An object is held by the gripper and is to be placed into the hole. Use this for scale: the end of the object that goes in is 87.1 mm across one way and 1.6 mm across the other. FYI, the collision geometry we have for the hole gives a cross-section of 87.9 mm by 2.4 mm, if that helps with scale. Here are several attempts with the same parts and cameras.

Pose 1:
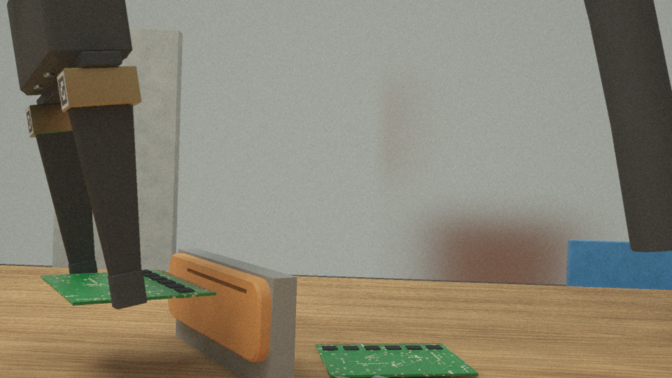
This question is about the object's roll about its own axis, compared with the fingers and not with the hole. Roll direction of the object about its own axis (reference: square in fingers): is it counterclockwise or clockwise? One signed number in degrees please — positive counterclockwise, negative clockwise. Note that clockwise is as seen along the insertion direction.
-4

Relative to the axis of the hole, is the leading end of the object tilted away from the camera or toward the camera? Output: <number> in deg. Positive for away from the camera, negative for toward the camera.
0
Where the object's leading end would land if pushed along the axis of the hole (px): (214, 279)
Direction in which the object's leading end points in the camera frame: [0.84, 0.02, 0.55]

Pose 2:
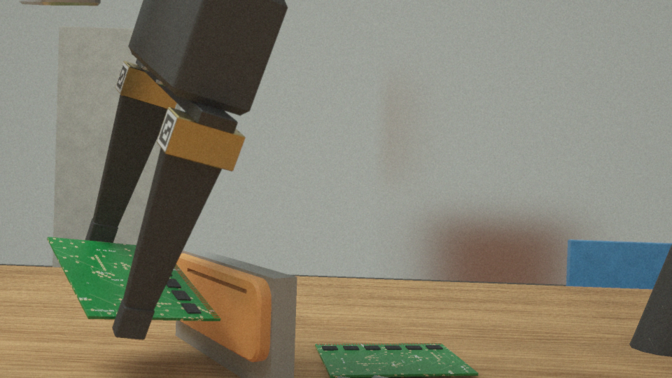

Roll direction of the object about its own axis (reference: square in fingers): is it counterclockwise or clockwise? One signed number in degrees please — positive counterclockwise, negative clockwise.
0

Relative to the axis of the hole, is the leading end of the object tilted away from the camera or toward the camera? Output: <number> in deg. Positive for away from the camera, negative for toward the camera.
7
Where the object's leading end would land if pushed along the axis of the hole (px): (210, 280)
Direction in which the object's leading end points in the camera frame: [0.76, 0.14, 0.63]

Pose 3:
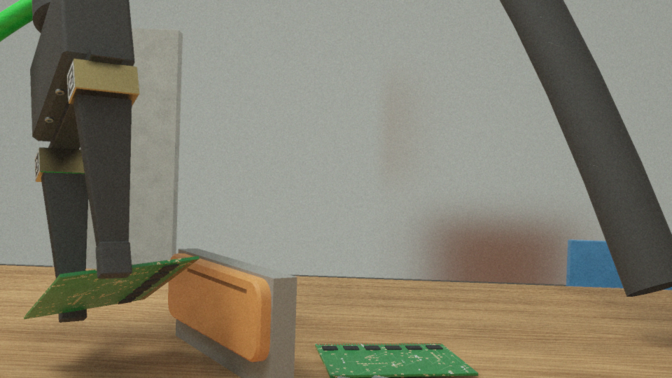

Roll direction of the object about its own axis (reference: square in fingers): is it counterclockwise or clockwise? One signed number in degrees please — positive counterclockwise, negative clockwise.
0

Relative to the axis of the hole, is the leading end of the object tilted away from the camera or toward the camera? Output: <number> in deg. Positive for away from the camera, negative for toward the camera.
4
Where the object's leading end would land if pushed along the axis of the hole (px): (208, 277)
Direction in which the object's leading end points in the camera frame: [0.79, -0.06, 0.61]

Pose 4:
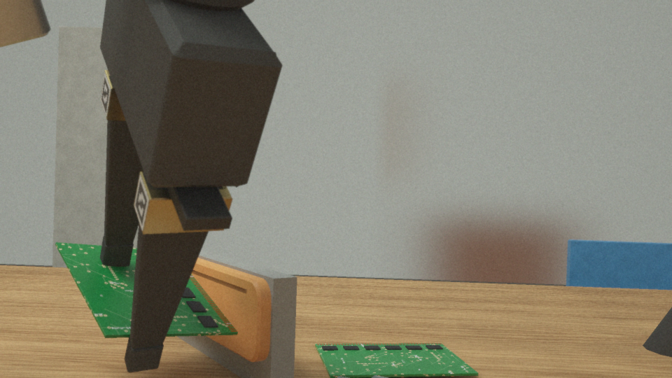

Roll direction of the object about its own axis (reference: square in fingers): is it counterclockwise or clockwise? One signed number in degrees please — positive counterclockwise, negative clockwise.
14

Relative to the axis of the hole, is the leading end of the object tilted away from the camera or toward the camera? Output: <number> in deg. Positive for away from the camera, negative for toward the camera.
9
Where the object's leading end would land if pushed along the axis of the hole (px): (220, 288)
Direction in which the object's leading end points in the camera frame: [0.74, 0.13, 0.66]

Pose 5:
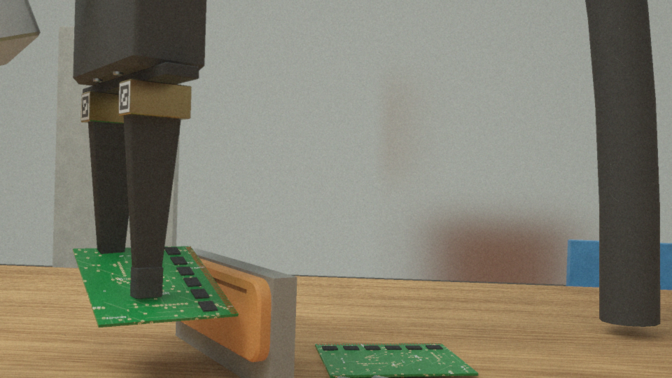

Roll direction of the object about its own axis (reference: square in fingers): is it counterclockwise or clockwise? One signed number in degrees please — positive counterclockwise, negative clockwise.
-18

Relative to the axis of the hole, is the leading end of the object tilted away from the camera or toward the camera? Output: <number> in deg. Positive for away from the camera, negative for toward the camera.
-3
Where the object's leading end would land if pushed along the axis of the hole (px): (216, 277)
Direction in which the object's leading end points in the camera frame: [0.86, 0.02, 0.50]

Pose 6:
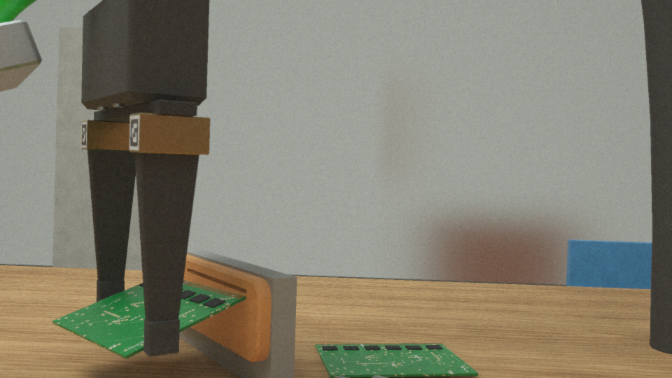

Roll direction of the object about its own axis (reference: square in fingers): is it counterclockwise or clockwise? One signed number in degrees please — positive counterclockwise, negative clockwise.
-2

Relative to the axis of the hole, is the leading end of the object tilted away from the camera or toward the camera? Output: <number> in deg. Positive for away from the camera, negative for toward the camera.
8
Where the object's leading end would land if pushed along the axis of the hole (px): (215, 284)
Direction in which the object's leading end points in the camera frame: [0.70, -0.28, 0.66]

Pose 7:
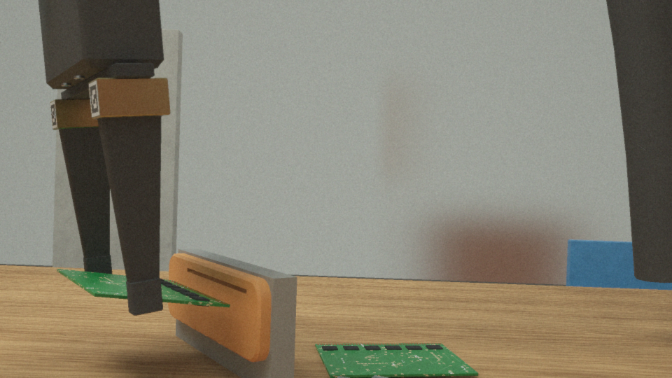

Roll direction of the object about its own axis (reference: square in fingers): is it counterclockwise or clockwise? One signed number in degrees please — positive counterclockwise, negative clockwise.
0

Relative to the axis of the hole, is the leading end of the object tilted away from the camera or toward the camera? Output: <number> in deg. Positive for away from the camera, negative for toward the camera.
2
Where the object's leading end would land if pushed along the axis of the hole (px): (211, 291)
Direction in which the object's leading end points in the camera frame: [0.81, 0.17, 0.55]

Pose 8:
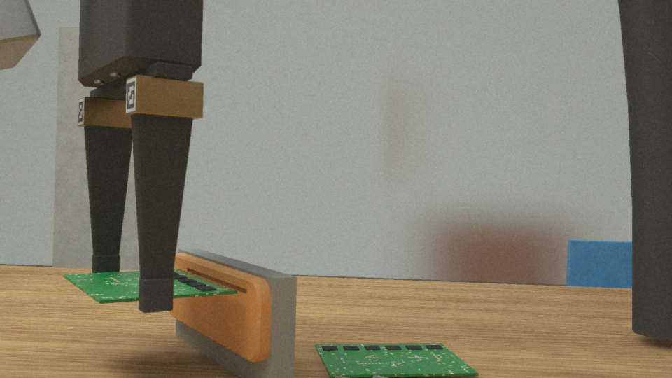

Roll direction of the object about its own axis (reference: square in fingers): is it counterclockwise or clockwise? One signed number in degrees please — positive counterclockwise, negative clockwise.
0

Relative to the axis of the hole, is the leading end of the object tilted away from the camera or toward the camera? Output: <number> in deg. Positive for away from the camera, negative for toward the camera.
0
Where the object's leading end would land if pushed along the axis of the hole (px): (214, 279)
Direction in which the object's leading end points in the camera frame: [0.84, 0.02, 0.55]
